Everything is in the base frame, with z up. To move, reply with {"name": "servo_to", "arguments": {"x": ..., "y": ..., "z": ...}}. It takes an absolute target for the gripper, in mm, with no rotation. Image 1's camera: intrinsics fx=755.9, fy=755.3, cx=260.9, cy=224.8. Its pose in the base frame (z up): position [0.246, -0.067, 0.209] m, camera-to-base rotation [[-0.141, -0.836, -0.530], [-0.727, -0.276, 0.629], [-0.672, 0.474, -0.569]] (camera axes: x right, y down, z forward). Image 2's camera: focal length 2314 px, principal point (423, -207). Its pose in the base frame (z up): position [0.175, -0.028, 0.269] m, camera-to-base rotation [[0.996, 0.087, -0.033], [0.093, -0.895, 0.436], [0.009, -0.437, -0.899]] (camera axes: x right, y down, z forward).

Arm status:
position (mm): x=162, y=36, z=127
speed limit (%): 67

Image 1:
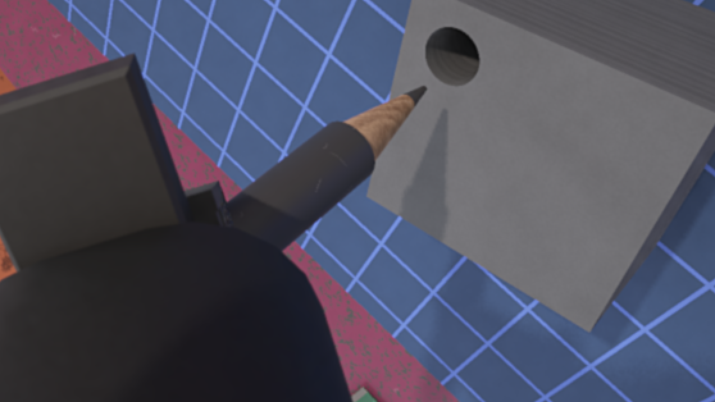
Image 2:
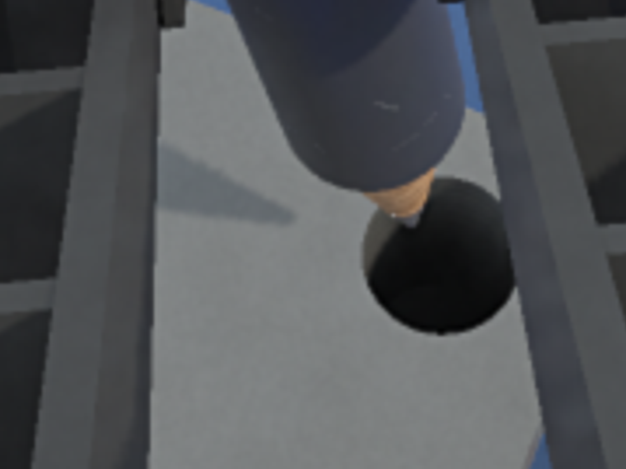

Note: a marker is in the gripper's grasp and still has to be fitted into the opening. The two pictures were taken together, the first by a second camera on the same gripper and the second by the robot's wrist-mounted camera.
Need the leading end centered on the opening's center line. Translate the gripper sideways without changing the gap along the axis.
{"name": "servo_to", "arguments": {"x": 165, "y": 36, "z": 127}}
